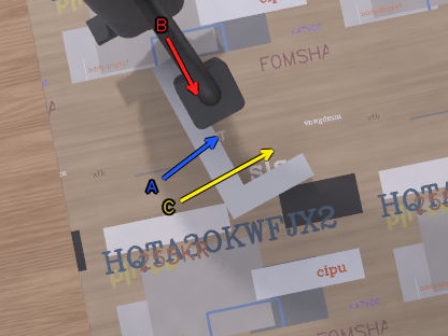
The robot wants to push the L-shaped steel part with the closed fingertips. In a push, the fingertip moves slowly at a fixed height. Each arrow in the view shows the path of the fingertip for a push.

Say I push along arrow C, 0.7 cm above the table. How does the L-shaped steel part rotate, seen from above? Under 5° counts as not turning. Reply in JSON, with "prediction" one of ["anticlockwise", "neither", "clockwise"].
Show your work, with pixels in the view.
The push goes from (181, 200) to (271, 151).
In the view, it goes mostly right.
The center of mass is at (225, 150).
The push's line passes below the center of mass.
Pushing right, below the center of mass, turns it counterclockwise.
Answer: {"prediction": "anticlockwise"}
